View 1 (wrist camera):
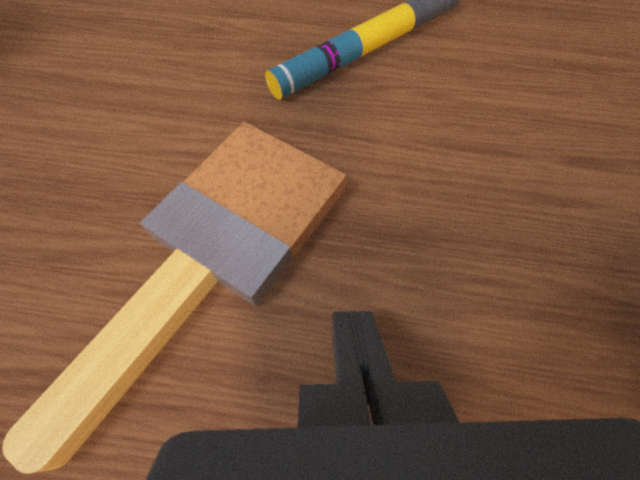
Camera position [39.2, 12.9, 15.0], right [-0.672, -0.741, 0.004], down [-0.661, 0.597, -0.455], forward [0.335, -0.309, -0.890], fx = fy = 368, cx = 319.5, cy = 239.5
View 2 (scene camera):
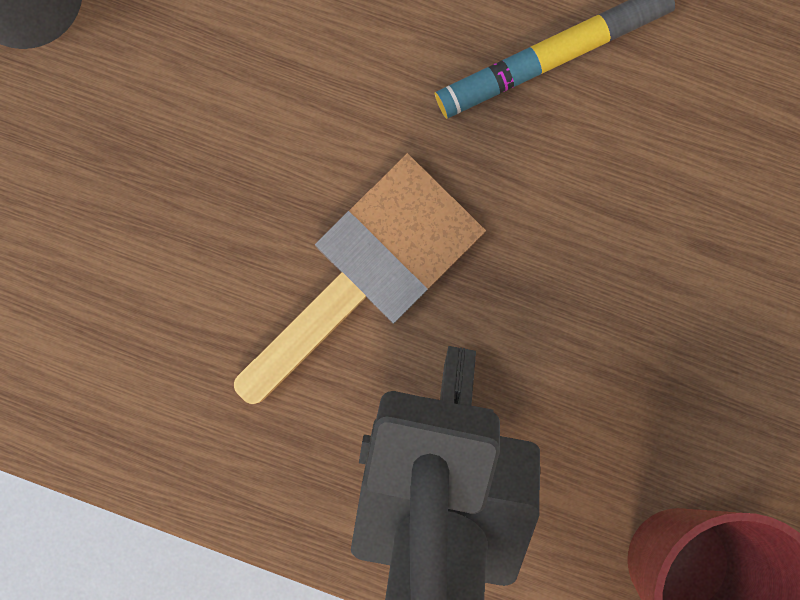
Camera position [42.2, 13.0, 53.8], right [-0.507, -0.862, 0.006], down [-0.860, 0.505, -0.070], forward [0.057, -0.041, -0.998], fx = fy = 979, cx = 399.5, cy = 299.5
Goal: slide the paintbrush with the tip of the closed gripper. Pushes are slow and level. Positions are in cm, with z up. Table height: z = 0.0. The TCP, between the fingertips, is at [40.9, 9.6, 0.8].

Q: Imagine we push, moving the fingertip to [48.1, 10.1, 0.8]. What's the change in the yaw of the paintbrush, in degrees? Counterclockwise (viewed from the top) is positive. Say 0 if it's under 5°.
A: 24
